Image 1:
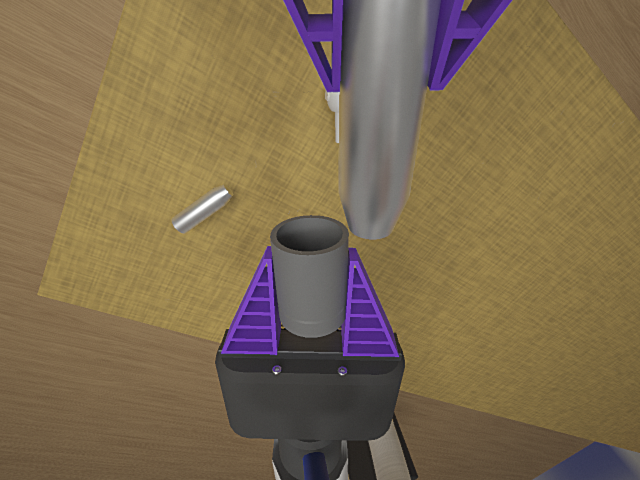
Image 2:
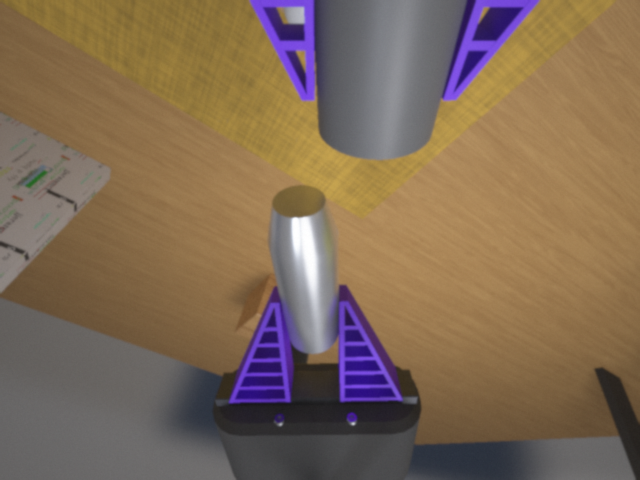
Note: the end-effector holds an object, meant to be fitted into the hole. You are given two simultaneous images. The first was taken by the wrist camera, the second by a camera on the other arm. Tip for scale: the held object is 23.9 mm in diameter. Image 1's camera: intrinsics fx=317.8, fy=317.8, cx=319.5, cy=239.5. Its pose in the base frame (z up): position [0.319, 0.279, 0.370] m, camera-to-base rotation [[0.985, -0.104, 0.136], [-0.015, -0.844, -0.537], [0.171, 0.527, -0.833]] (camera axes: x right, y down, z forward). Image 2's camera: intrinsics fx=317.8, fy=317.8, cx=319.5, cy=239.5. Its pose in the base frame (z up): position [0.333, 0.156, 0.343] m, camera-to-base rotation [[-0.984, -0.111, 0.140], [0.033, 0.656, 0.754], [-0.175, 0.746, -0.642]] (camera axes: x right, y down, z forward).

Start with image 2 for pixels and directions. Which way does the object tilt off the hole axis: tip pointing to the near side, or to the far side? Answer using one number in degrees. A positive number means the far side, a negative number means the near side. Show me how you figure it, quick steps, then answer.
Tip at [298, 200]
50 mm back along its center line: [309, 297]
If it were straight, that would be at [309, 288]
The difference has a component of 9.4 px to the near side
At about 2.09 px/mm, that's 9.4 / 2.09 = 4.5 mm
Its back end leans asin(4.5 / 50) = 5° that way, so its tip points to the far side
Final answer: 5
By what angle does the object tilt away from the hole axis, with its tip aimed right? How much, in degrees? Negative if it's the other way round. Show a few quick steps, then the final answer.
Tip at [298, 200]
50 mm back along its center line: [309, 297]
If it were straight, that would be at [309, 288]
The difference has a component of 1.3 px right
At about 2.39 px/mm, that's 1.3 / 2.39 = 0.5 mm
Its back end leans asin(0.5 / 50) = 1° that way, so its tip points left
Final answer: -1
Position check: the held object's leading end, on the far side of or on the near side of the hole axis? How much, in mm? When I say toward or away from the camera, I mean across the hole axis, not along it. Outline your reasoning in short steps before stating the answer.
Image 2: tip at [298, 200], hole at [374, 126]
Image 1: tip at [370, 226], hole at [309, 233]
Let g be the gap along the axis, d the offset away from image 2's camera, and s the offset to the right in image 2
s ≈ -22.7 mm
In image 2 it looks 22.3 mm out along the axis: 0.87 g - 0.5 d - 0.06 s = 22.3
In image 1 it looks 1.7 mm out along the axis: 0.86 g + 0.5 d + 0.01 s = 1.7
Solving: g = 13.2 mm, d = -18.9 mm
Final answer: 18.9 mm to the near side
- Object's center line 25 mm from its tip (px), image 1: [376, 161]
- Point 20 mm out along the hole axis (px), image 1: [307, 190]
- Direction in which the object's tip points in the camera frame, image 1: [0.03, 0.80, 0.60]
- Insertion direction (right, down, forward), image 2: [-0.04, -0.64, -0.76]
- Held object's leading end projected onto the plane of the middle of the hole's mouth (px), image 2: [294, 164]
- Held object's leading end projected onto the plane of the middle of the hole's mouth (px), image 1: [368, 256]
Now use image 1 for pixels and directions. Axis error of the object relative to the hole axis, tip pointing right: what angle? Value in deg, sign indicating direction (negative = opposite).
0
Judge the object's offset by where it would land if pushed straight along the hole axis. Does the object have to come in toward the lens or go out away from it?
out
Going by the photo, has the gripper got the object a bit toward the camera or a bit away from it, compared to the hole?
A bit toward the camera, 17.0 mm.
